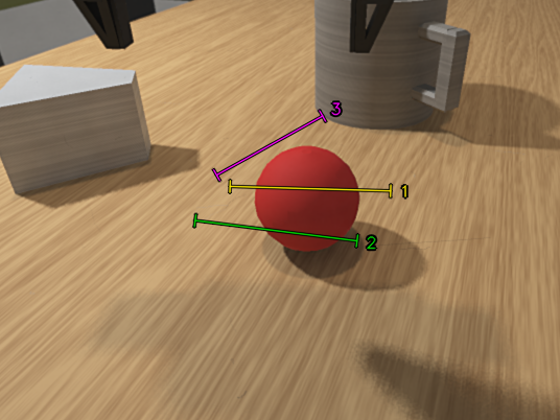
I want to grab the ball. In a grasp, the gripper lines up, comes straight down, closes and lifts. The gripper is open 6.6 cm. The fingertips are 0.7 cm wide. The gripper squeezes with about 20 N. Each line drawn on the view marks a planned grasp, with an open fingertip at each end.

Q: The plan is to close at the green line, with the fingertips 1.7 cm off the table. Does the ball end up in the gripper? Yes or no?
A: No
